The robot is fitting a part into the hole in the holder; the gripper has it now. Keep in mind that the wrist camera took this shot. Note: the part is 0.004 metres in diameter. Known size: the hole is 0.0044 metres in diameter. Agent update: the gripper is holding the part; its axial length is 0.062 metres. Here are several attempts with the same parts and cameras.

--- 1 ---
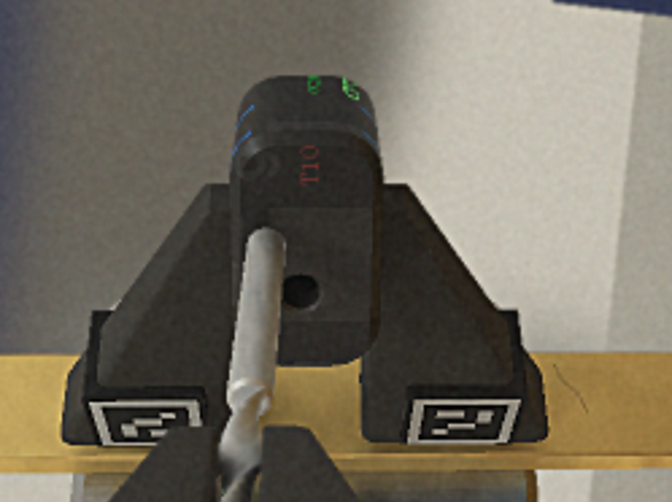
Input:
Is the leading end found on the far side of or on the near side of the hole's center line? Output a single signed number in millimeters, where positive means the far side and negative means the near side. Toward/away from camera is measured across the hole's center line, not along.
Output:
-8

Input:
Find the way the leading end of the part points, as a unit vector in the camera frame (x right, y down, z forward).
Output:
[-0.01, -0.43, 0.90]

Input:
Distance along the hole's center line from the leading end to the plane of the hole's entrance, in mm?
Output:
3 mm

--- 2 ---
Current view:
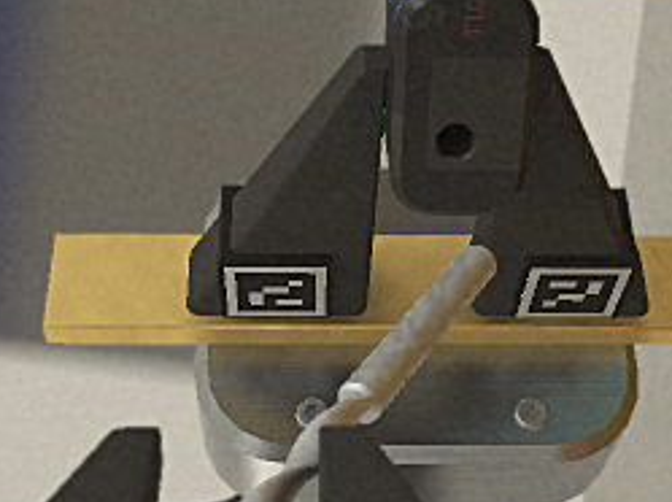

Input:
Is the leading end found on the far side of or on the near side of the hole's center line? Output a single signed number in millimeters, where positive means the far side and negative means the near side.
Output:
3

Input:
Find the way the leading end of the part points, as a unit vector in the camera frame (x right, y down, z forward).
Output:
[0.46, -0.39, 0.80]

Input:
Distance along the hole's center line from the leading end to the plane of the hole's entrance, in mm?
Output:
22 mm

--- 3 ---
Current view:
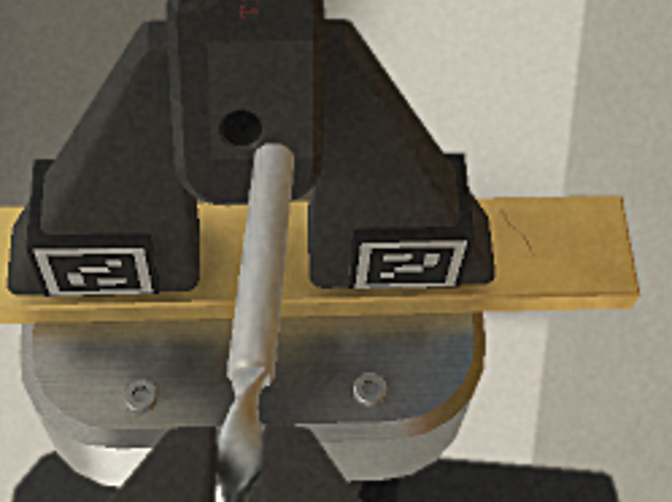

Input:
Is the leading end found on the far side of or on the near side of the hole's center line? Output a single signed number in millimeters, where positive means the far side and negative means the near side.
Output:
-3

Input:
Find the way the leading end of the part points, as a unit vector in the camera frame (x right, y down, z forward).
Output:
[0.03, -0.69, 0.72]

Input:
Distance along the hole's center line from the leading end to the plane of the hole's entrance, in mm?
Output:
10 mm

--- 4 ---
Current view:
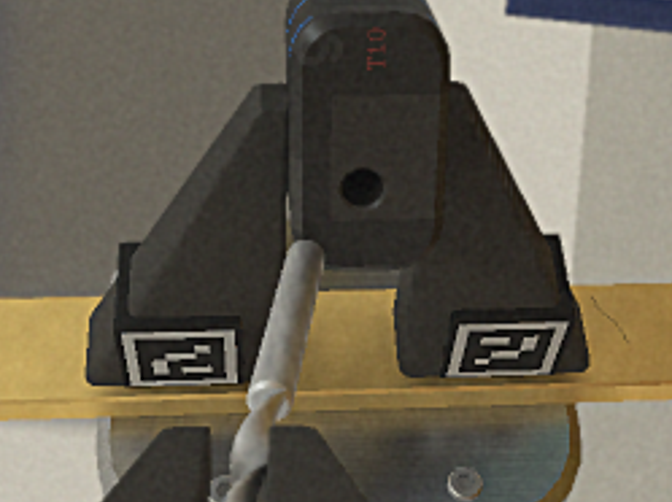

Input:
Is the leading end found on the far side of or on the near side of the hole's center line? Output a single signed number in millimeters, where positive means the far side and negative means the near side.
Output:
6

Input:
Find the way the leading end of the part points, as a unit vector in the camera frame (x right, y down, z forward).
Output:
[0.09, -0.40, 0.91]

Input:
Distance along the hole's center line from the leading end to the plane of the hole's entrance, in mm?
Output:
2 mm

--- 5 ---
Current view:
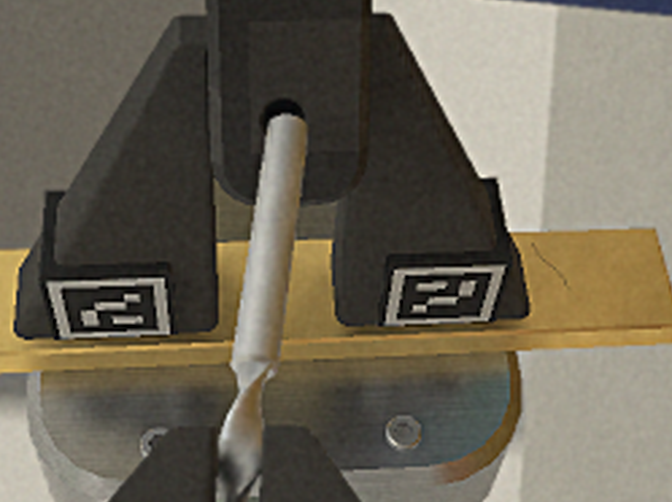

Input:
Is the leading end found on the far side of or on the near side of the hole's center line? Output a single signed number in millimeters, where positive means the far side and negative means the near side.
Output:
-1

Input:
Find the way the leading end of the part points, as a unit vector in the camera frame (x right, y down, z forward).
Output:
[0.08, -0.77, 0.63]

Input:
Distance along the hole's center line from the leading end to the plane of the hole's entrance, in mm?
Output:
5 mm

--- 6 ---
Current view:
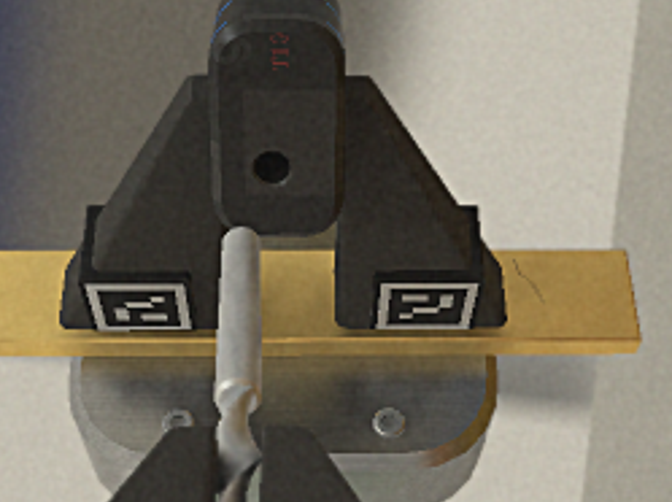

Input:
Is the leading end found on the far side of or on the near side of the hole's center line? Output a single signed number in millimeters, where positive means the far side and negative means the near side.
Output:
-3

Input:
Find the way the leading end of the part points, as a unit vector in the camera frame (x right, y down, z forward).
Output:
[-0.06, -0.44, 0.90]

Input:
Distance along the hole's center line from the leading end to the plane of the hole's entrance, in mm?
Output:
24 mm

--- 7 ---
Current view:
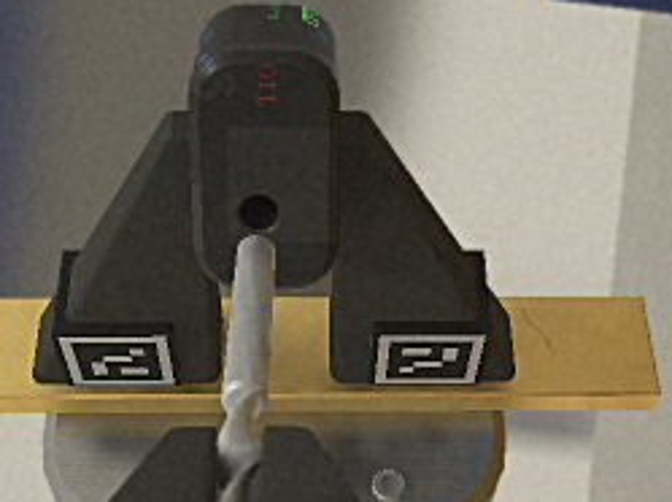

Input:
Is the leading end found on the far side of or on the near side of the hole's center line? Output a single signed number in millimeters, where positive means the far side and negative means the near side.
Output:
0

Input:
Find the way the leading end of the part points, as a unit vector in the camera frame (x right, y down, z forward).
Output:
[-0.03, -0.41, 0.91]

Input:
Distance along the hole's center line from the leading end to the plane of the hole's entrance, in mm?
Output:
9 mm
